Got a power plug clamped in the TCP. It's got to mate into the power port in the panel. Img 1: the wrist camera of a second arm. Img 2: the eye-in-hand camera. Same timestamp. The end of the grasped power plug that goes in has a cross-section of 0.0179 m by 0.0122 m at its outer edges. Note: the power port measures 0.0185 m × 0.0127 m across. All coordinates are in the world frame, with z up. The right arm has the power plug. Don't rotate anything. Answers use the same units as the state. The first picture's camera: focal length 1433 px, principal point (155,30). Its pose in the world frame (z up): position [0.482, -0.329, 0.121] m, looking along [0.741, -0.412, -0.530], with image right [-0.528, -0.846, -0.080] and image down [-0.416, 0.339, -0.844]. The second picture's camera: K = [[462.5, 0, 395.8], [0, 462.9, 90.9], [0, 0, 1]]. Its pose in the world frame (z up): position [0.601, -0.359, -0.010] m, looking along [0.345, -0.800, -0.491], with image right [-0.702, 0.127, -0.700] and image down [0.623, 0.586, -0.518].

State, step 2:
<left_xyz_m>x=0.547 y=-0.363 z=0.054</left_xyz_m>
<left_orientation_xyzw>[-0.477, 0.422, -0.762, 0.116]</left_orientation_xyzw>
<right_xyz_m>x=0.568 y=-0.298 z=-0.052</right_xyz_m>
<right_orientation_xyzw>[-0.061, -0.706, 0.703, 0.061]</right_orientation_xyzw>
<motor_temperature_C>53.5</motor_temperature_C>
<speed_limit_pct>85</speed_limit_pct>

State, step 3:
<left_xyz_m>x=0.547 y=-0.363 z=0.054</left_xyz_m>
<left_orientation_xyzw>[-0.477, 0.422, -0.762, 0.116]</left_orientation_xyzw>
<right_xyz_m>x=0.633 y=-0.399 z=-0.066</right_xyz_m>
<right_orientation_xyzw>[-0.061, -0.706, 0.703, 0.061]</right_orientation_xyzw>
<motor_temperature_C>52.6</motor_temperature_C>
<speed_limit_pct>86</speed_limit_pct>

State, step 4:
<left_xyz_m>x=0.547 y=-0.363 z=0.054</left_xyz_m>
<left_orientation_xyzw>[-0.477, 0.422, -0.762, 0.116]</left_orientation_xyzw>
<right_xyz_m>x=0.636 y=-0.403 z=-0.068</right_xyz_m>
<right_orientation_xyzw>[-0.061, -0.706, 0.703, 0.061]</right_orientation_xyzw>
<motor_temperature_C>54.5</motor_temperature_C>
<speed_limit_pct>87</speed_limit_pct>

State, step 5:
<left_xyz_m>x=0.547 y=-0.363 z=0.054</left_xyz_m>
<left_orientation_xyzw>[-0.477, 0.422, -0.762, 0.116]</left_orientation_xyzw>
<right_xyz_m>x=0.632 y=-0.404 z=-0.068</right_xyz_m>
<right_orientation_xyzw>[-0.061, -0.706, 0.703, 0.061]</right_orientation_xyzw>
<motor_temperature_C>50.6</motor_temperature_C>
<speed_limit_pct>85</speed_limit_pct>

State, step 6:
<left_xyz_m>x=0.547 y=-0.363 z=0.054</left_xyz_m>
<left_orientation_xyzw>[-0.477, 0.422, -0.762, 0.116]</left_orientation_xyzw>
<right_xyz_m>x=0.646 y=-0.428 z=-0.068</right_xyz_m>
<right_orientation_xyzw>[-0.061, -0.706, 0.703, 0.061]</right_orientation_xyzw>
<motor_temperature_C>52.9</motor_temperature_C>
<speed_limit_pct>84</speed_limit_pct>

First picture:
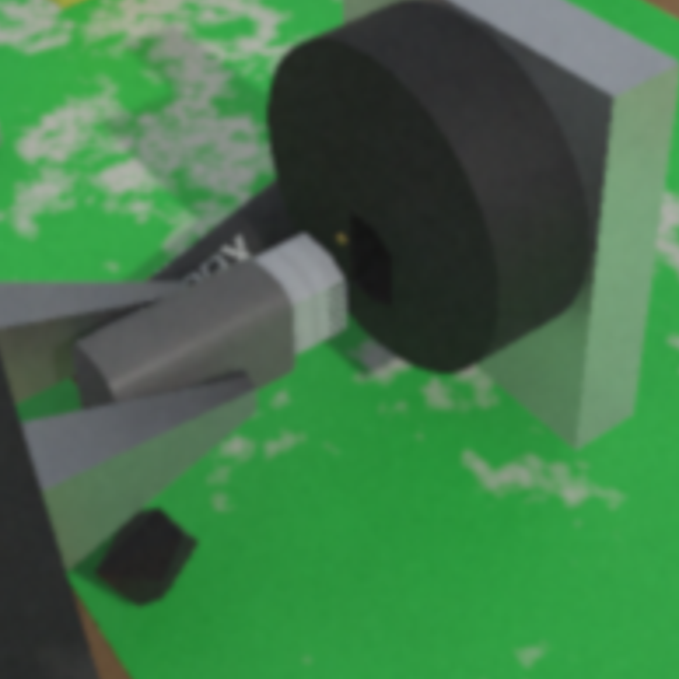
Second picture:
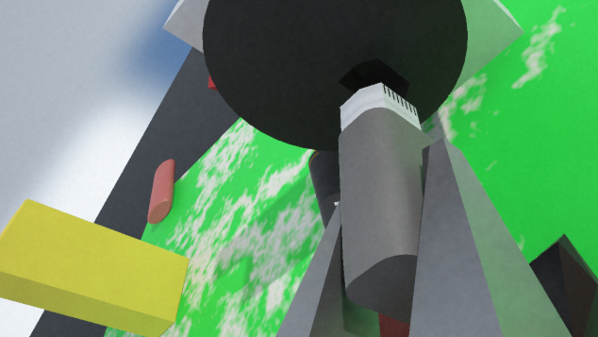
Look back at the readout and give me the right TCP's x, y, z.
x=0.646 y=-0.428 z=-0.068
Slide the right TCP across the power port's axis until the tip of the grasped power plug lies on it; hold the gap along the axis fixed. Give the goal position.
x=0.646 y=-0.428 z=-0.068
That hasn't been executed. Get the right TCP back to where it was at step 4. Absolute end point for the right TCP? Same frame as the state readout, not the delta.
x=0.636 y=-0.403 z=-0.068
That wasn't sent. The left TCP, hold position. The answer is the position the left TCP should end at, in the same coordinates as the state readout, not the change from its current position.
x=0.547 y=-0.363 z=0.054
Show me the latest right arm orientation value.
[-0.061, -0.706, 0.703, 0.061]
